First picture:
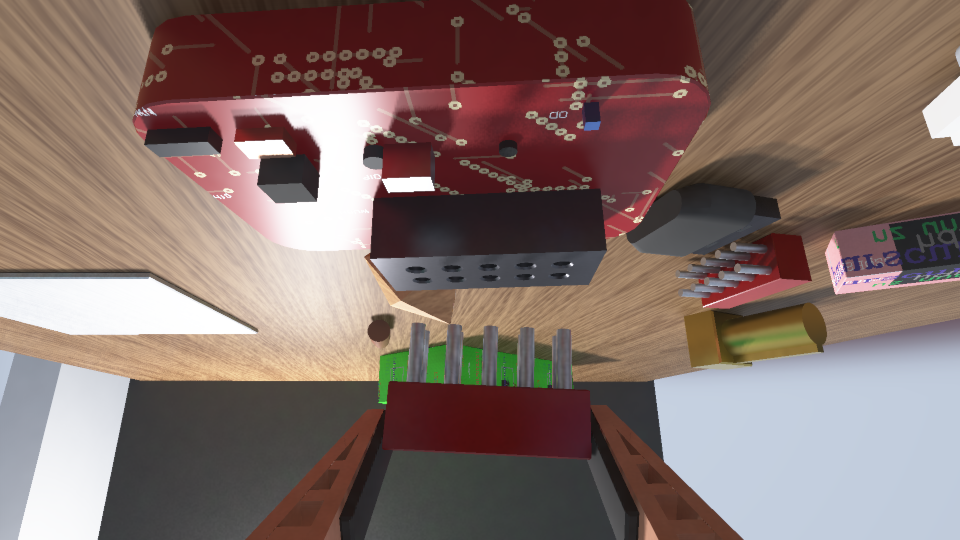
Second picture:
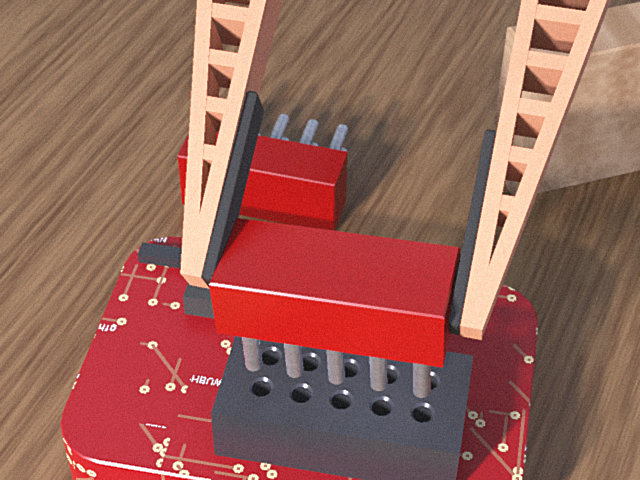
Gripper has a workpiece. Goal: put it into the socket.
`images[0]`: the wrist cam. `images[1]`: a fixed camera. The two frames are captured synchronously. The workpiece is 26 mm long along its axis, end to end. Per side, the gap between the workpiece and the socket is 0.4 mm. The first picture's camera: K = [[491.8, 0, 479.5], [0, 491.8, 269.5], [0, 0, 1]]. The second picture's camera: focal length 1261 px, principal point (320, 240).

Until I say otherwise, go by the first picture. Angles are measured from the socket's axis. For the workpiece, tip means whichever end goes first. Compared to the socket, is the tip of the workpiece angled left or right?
Right.
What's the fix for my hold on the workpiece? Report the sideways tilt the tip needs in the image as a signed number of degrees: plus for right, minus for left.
-4°
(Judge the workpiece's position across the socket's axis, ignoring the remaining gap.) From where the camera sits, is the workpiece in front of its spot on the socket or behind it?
behind
